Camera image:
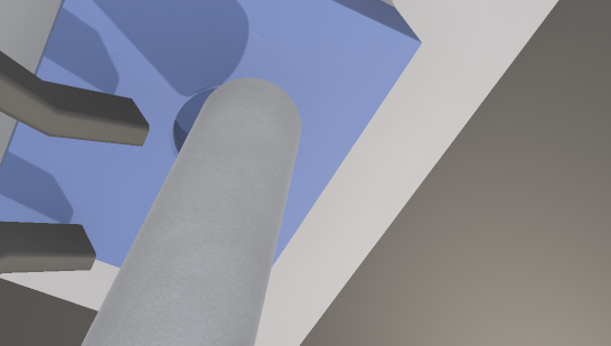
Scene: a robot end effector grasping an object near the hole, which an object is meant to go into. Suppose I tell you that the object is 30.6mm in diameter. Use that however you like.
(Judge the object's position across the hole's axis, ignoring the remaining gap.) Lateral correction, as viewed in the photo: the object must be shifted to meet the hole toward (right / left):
Left
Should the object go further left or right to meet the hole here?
left
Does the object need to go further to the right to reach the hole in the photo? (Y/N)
N
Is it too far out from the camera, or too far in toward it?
Too far in toward the camera, 8 mm.
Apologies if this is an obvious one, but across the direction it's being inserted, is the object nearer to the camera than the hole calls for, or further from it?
nearer
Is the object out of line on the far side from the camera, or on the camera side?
On the camera side, 8 mm.
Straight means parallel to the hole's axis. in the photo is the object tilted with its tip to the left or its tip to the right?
right
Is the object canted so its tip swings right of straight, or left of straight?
Right
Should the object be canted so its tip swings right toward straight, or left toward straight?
Left
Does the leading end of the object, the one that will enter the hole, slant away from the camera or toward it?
away
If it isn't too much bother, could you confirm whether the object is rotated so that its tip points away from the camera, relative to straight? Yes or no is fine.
Yes
